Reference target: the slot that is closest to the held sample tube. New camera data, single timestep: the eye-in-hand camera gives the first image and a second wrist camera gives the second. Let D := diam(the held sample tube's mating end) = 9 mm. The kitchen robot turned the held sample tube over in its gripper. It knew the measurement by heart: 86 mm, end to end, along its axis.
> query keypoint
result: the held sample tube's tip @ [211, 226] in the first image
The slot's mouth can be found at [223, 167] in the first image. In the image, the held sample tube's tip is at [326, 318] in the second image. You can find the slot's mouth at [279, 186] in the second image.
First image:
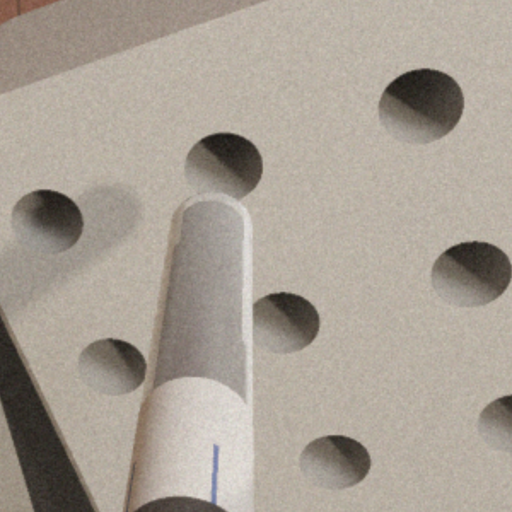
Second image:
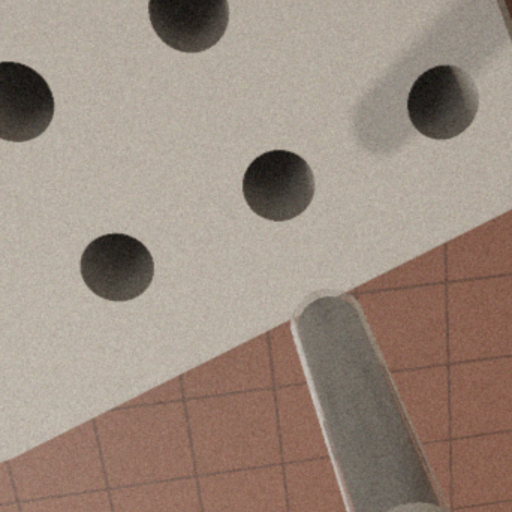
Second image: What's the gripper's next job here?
Swing the held sample tube's back end 6° toward the viewer, pivoting on its tip. Shift the held sample tube 7.7 mm toward the viewer. Then guide it straight in.
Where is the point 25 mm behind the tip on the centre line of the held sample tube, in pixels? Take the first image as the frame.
[202, 328]
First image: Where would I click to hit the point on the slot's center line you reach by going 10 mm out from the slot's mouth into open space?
[223, 200]
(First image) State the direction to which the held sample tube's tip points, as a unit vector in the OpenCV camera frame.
[0.21, -0.39, 0.90]
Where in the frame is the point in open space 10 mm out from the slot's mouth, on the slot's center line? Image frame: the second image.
[286, 206]
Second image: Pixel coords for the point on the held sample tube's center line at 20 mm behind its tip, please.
[359, 407]
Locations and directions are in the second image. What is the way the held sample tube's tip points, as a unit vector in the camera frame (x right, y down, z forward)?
[-0.21, -0.55, 0.81]
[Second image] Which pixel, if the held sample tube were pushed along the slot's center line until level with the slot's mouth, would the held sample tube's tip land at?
[295, 234]
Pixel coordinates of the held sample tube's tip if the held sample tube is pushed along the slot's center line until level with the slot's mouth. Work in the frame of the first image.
[213, 116]
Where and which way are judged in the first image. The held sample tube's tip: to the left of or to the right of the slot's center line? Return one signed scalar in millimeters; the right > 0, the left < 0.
-1.4
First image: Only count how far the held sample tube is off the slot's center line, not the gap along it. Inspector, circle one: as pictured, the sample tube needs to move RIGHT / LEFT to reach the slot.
Right
